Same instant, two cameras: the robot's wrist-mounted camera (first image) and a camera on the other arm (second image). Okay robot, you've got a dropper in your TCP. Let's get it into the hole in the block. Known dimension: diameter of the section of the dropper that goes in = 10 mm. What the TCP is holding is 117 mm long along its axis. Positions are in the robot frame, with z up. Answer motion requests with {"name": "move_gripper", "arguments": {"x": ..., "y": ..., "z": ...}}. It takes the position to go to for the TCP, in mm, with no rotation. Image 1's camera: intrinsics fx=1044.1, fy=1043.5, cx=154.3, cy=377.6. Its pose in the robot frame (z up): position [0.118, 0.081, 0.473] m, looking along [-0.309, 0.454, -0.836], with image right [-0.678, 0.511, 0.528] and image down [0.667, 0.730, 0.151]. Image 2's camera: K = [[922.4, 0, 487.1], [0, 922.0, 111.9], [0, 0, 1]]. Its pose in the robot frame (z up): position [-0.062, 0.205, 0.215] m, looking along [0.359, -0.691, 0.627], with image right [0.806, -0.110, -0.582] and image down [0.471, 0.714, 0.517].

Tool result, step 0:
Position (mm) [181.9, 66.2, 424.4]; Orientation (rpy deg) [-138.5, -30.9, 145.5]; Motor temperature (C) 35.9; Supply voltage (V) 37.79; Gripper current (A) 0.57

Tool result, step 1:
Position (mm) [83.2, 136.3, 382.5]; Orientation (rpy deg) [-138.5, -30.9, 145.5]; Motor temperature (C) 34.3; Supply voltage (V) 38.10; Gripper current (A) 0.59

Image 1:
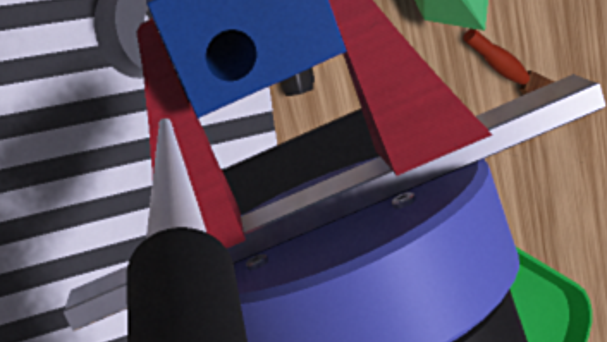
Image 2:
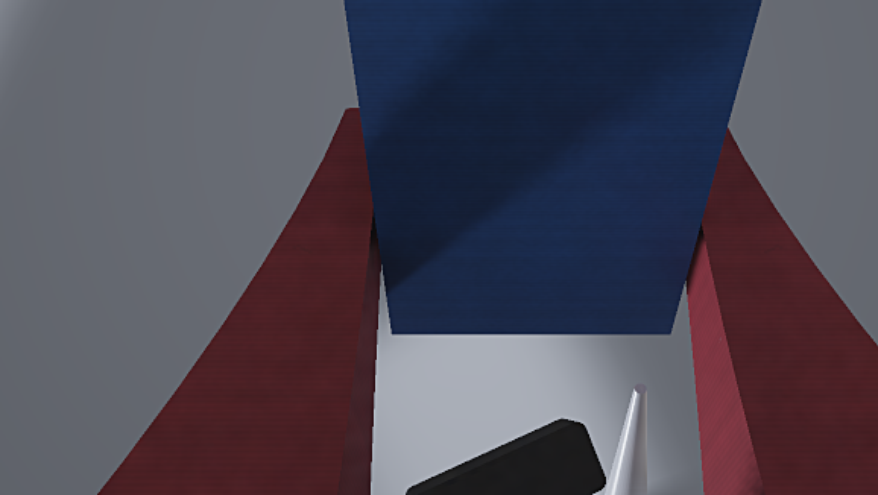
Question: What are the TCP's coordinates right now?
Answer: [83.2, 136.3, 382.5]

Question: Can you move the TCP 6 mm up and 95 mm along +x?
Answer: {"name": "move_gripper", "arguments": {"x": 178.2, "y": 136.3, "z": 388.5}}

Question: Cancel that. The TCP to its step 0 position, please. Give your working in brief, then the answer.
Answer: Now at [83.2, 136.3, 382.5]
Move by [98.7, -70.1, 41.9]
x: 83.2 + 98.7 = 181.9
y: 136.3 - 70.1 = 66.2
z: 382.5 + 41.9 = 424.4
Final answer: {"name": "move_gripper", "arguments": {"x": 181.9, "y": 66.2, "z": 424.4}}
